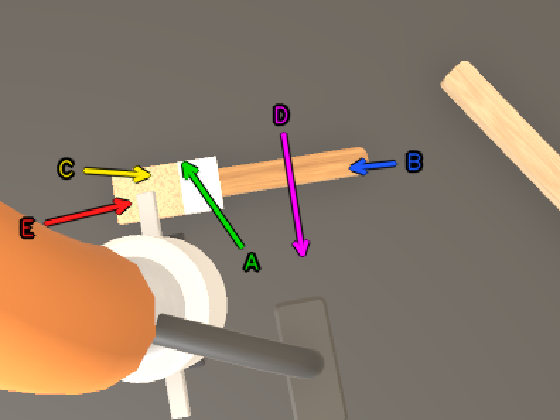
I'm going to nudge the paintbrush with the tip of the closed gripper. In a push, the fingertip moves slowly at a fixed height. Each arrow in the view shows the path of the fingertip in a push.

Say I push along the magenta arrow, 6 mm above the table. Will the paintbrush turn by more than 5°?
Yes
